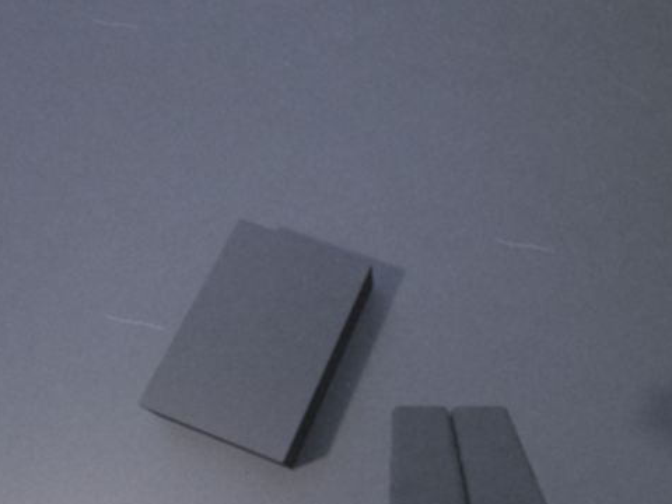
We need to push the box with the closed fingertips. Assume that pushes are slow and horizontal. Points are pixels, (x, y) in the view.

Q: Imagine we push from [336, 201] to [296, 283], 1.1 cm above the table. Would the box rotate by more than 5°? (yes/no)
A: no
